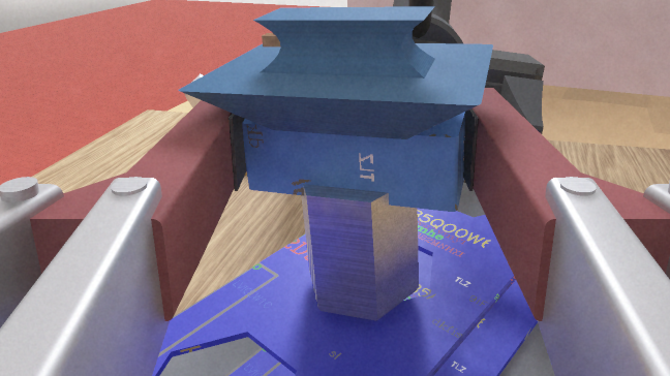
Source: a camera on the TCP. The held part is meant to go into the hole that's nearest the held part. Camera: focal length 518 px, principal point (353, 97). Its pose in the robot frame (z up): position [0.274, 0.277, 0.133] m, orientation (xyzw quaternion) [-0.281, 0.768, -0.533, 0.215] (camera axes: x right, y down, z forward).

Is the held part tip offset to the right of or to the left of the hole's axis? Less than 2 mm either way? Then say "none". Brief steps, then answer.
Tip at (362, 282), hole at (376, 266)
Gap along the axis ≈ 1.6 mm
Pushed straight in, it lands at (362, 287)
Its miss has a component of 14.7 px to the left
Scale that way ≈ 3.87 px/mm
Offset = 14.7 / 3.87 = 3.8 mm
Final answer: Left
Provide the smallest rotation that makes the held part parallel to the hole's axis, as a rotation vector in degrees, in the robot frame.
[1, -1, 0]
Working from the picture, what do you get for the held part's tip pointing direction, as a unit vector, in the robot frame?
[-0.02, -0.02, -1.00]
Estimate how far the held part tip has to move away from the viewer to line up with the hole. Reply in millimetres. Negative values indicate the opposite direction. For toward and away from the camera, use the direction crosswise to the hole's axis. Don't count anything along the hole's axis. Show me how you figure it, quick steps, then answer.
Tip at (362, 282), hole at (376, 266)
Gap along the axis ≈ 1.6 mm
Pushed straight in, it lands at (362, 287)
Its miss has a component of 21.2 px toward the viewer
Scale that way ≈ 2.57 px/mm
Offset = 21.2 / 2.57 = 8.2 mm
Final answer: 8.2
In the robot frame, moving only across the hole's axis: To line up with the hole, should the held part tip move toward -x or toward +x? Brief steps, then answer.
Move to the right ≈ 3.8 mm, along [-0.76, -0.65, 0.00]
Move away from the viewer ≈ 8.3 mm, along [0.65, -0.76, 0.00]
x: 3.8 × -0.76 + 8.3 × 0.65 = 2.5 mm
Final answer: +x
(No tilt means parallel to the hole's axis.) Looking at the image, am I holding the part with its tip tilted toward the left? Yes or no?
No
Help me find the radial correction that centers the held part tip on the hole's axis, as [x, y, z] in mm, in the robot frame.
[2.5, -8.7, 0.0]
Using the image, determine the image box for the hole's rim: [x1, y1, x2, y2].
[318, 231, 432, 308]
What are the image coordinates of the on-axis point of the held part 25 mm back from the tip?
(356, 194)
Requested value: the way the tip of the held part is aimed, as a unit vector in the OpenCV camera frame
[0.06, 0.94, 0.34]
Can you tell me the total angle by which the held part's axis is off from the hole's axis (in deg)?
2°
